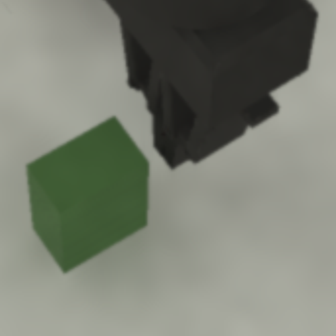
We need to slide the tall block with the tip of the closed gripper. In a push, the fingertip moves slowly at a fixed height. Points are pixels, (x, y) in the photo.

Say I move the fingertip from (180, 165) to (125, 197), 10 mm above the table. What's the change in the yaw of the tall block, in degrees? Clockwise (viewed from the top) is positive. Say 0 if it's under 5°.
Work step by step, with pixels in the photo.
In the photo, it goes mostly left.
The center of mass is at (88, 196). Projected to the push's height, it's at (89, 217).
The push's line passes through the center of mass.
Pushing left, through the center of mass, slides it with almost no turn.
Answer: 0
